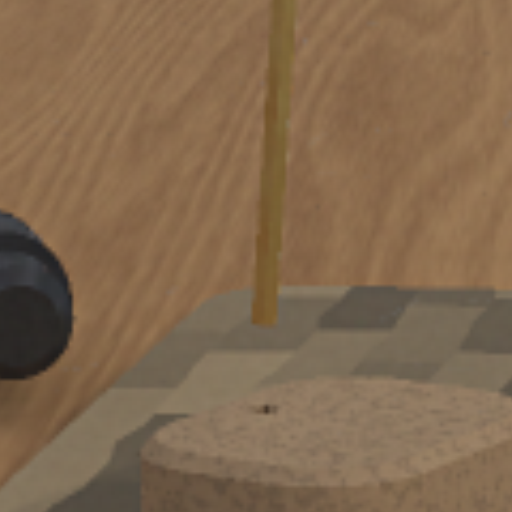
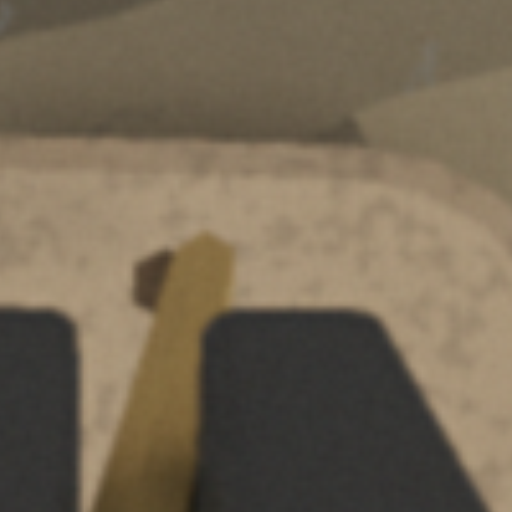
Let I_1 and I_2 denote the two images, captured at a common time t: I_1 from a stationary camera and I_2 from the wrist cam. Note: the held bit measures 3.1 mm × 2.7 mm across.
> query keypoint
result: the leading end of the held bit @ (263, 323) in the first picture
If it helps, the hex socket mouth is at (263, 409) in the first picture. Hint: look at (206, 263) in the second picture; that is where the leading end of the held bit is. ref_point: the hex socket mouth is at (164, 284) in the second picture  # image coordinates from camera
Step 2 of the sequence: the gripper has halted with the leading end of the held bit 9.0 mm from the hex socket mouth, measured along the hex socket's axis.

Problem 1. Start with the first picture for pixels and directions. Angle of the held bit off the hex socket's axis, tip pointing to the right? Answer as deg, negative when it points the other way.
-5
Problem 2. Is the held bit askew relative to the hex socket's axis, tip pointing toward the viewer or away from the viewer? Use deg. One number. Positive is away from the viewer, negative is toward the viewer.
2
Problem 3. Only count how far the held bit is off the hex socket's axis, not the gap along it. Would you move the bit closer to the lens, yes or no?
Yes
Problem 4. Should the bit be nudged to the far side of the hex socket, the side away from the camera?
No
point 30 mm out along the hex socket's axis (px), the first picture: (258, 141)
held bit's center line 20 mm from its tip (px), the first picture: (275, 147)
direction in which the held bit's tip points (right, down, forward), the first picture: [-0.07, 0.99, 0.09]
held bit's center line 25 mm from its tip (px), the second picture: (186, 344)
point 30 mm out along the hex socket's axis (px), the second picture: (122, 317)
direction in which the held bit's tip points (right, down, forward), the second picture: [0.06, 0.05, 1.00]
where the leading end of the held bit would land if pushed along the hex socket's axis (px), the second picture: (214, 256)
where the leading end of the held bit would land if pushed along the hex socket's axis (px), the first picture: (265, 403)
